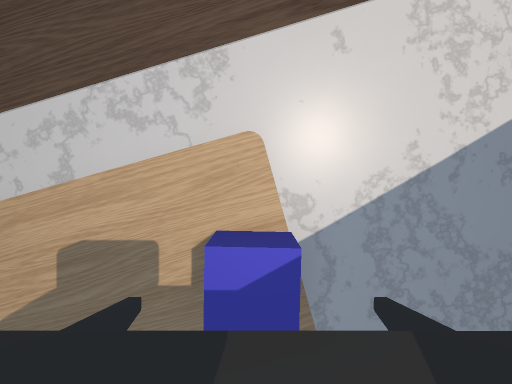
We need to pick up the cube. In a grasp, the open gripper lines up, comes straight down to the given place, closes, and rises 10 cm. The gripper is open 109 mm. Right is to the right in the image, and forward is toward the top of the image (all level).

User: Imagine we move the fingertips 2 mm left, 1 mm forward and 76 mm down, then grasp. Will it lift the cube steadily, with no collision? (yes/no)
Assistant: yes

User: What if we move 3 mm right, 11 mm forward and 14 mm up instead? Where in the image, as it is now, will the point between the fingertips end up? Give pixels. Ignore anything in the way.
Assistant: (265, 289)

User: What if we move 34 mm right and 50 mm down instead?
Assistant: (311, 271)
